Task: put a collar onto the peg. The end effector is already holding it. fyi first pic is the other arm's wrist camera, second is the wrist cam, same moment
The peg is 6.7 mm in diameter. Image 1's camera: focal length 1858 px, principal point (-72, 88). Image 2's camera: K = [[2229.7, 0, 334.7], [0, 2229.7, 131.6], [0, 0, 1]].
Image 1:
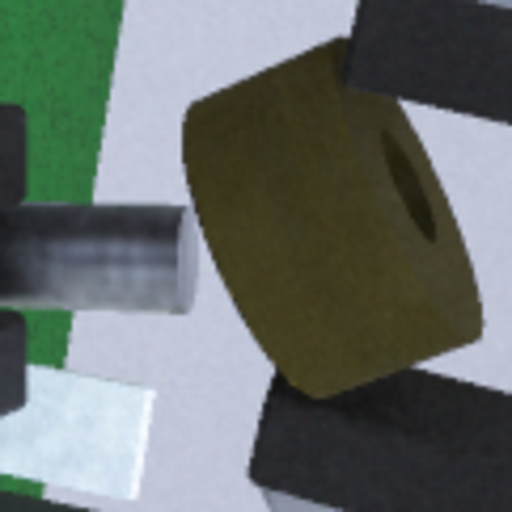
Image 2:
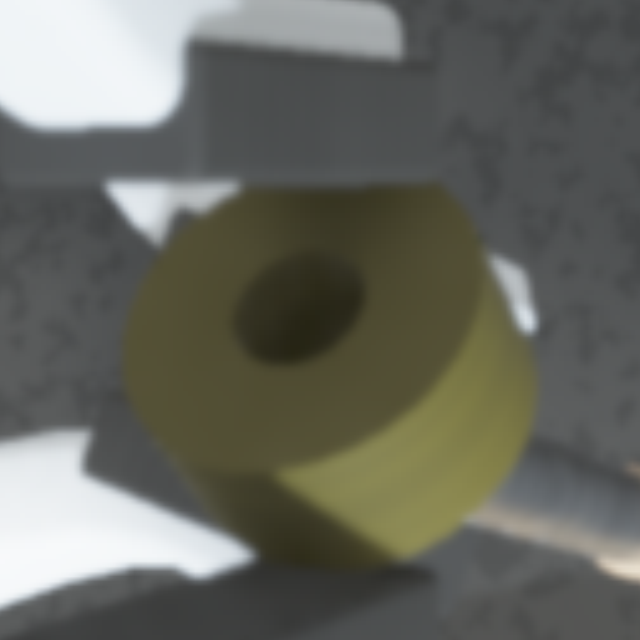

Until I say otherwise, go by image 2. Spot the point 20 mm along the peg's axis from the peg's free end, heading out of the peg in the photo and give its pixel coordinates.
(201, 373)
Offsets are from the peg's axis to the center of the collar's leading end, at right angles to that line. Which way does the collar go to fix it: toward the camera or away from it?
Away from the camera, 1 mm.
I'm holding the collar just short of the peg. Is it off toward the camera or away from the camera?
It's off toward the camera.
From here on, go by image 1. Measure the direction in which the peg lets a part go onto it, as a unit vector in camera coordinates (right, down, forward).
[-0.95, 0.00, 0.32]
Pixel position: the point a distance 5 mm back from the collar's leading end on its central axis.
(333, 217)
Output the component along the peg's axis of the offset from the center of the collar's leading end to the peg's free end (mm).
4 mm
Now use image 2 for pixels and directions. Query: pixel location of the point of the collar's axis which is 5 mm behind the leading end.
(331, 361)
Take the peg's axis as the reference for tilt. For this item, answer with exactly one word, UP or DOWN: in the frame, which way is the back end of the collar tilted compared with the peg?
UP
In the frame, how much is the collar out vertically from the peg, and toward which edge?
1 mm, toward the top edge
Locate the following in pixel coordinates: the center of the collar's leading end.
(363, 414)
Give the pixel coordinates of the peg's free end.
(377, 433)
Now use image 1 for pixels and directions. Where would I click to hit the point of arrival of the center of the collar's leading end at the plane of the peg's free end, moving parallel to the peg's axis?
(191, 246)
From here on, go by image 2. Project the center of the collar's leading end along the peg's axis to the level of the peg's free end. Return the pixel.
(395, 425)
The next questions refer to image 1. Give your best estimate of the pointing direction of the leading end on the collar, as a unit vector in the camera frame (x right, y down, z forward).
[-0.83, 0.41, 0.39]
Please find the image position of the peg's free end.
(188, 259)
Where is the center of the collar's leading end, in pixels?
(258, 248)
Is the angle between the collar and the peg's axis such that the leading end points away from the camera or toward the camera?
Away
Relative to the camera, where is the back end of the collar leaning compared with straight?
Toward the camera
